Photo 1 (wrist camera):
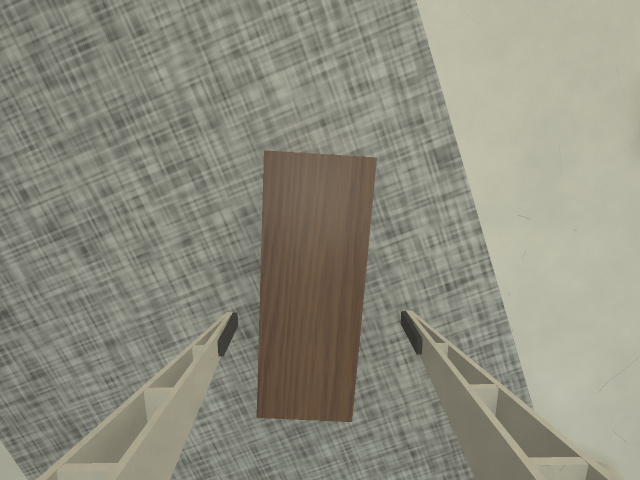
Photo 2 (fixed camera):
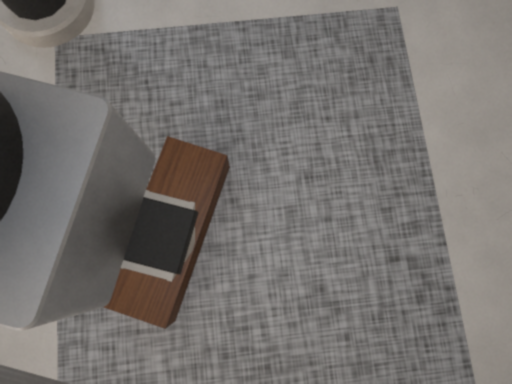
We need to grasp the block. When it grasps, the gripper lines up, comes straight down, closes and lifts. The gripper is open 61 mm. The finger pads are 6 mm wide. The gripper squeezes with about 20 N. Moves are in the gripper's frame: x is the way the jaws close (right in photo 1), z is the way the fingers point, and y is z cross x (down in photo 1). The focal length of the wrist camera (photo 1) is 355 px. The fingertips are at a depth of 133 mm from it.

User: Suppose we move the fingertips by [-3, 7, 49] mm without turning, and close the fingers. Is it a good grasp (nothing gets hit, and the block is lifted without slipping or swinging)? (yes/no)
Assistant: yes
